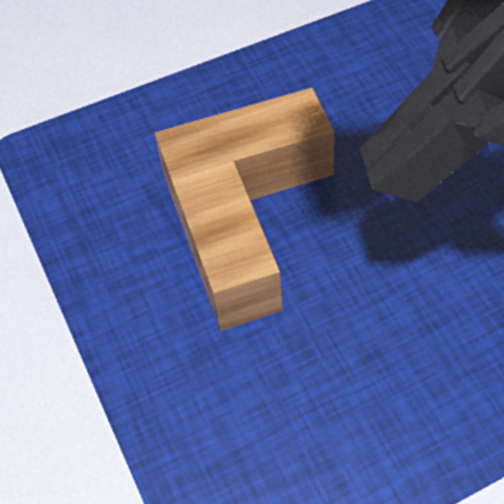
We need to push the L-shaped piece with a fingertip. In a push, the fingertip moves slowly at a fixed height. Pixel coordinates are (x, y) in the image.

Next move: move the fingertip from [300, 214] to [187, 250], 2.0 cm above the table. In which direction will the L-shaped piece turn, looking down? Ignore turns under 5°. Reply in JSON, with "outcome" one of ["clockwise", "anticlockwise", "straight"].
{"outcome": "clockwise"}
